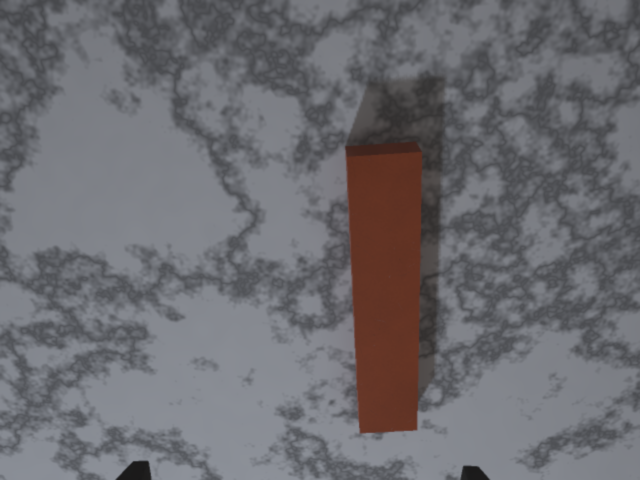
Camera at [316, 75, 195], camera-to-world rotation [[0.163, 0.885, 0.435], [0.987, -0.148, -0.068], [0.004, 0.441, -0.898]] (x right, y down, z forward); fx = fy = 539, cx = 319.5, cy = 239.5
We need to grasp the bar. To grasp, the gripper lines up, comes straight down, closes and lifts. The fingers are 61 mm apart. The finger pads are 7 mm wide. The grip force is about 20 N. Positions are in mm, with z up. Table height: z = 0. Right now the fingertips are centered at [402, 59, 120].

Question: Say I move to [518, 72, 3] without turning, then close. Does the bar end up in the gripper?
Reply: No
